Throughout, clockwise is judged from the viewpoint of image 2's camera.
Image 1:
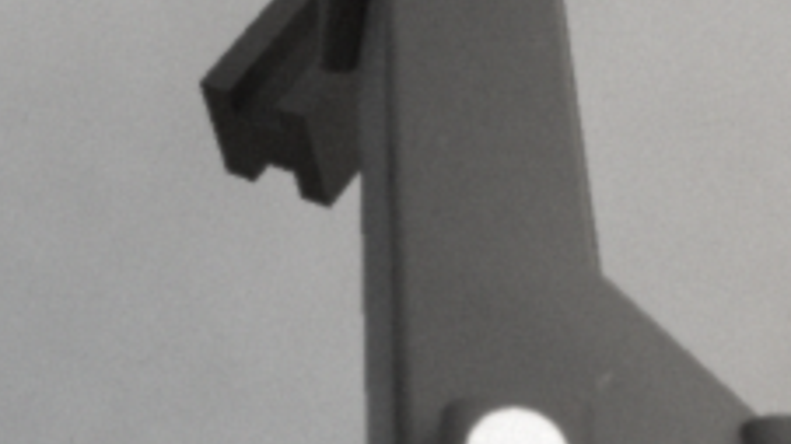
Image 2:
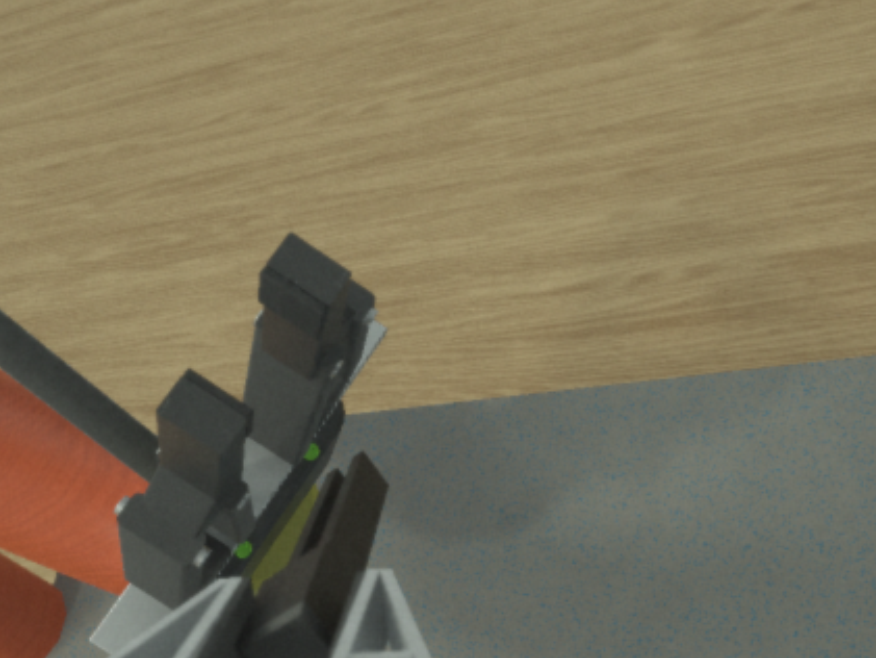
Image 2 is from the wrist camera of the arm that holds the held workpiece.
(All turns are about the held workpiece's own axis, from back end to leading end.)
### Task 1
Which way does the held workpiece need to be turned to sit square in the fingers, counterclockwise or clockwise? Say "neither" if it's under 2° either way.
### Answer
Clockwise
